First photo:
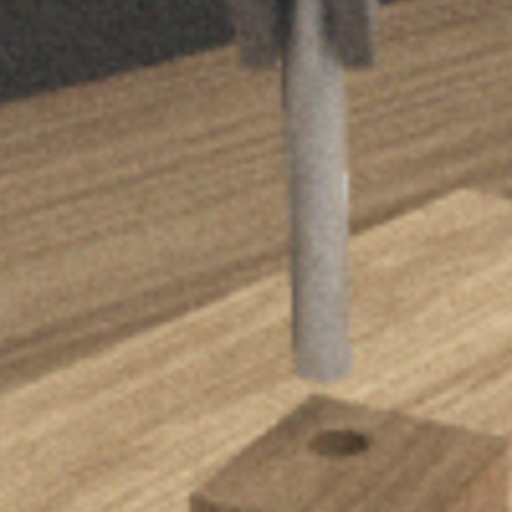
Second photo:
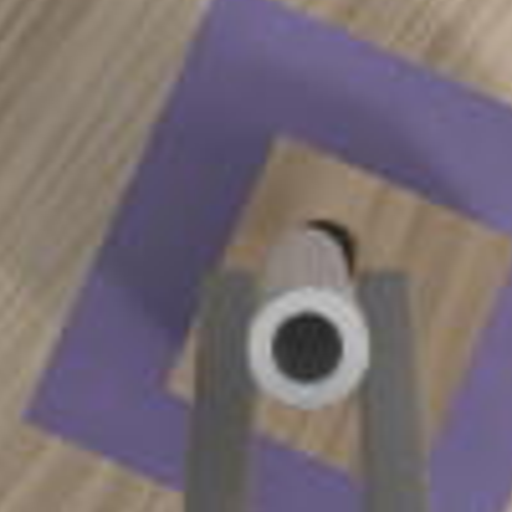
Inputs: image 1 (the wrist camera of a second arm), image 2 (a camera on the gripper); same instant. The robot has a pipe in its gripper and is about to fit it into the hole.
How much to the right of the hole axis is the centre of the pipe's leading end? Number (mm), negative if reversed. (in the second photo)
-2
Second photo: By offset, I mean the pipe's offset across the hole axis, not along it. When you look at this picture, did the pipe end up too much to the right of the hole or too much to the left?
left
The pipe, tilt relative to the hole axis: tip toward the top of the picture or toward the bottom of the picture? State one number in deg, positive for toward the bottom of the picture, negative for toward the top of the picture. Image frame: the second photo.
0
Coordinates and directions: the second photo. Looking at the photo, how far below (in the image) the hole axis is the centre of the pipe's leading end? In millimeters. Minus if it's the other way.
0
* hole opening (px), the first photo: x=337, y=440
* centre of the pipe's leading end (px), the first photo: x=323, y=369
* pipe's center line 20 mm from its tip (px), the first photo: x=318, y=235
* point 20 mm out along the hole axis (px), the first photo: x=333, y=310
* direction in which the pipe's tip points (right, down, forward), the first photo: [0.03, 0.92, 0.39]
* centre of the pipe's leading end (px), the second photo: x=307, y=263
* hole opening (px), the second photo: x=320, y=255
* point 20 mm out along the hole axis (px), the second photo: x=322, y=268
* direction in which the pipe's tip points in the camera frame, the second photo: [0.00, 0.09, 1.00]
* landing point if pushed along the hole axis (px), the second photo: x=307, y=256
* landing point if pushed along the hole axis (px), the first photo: x=325, y=440
